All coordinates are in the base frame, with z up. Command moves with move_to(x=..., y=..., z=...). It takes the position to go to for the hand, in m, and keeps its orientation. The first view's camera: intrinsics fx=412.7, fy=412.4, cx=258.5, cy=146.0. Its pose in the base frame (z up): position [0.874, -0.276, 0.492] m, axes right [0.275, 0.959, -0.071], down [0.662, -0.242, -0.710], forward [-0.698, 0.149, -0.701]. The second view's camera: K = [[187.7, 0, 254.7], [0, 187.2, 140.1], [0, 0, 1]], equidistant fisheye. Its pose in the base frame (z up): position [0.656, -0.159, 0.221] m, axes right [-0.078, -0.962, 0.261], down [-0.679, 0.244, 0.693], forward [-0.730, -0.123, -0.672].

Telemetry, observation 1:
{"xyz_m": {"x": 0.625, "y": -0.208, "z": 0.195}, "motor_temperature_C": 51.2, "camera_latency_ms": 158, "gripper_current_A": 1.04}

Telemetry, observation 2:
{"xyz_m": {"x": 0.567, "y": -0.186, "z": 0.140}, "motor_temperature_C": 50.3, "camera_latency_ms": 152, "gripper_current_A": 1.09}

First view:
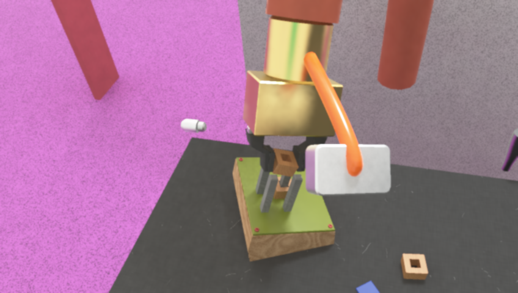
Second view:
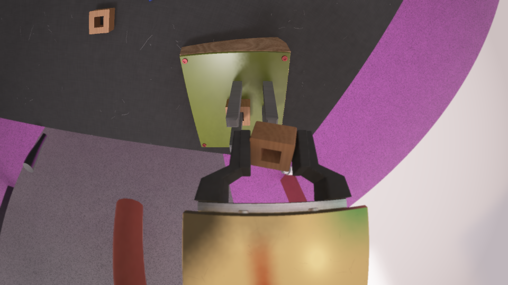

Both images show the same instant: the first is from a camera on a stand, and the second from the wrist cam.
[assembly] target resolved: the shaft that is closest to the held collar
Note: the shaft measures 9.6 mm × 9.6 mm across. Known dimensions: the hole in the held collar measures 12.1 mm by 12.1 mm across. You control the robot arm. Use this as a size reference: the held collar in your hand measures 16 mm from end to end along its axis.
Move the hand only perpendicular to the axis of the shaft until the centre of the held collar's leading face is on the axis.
move_to(x=0.559, y=-0.186, z=0.140)
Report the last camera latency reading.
152 ms
